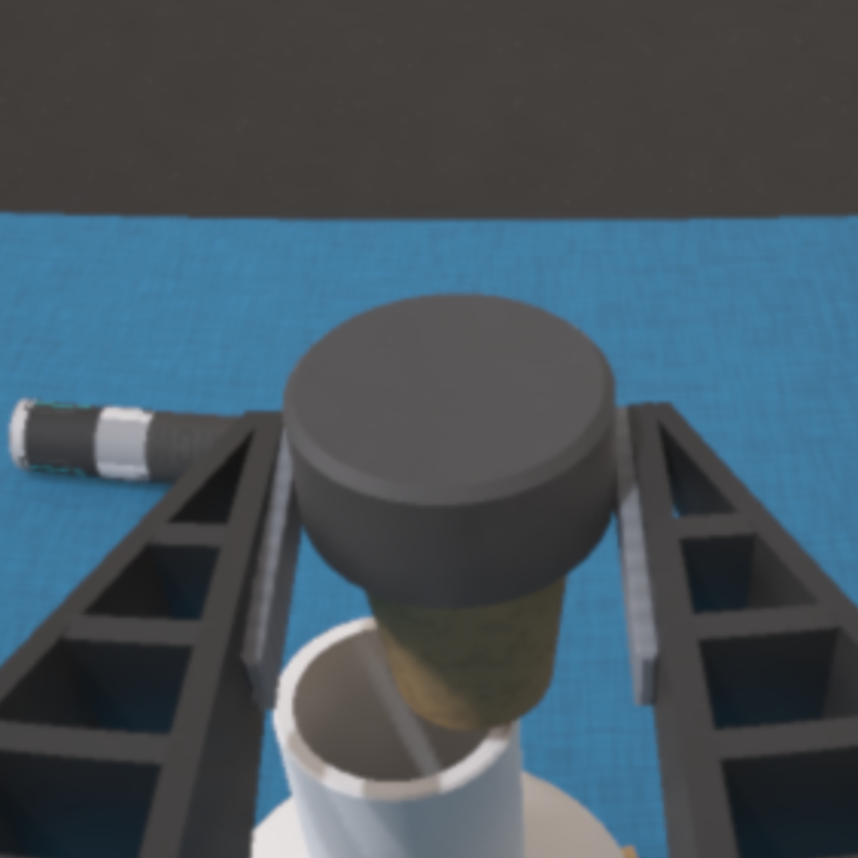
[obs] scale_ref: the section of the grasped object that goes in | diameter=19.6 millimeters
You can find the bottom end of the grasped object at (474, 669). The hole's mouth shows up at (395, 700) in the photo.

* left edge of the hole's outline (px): (292, 706)
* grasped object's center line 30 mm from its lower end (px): (453, 445)
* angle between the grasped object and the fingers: 91 deg
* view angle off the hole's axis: 39 deg
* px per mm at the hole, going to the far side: 7.6
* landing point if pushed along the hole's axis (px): (475, 684)
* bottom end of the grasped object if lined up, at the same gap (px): (392, 684)
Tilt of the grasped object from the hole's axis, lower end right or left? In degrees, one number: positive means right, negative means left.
1
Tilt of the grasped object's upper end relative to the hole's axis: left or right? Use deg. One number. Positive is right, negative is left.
-1
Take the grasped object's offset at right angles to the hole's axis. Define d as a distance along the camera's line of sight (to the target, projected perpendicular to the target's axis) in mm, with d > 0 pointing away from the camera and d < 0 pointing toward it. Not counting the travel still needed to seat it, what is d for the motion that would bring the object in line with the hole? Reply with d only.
-1.2
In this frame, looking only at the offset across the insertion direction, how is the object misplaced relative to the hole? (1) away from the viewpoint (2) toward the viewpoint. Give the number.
1
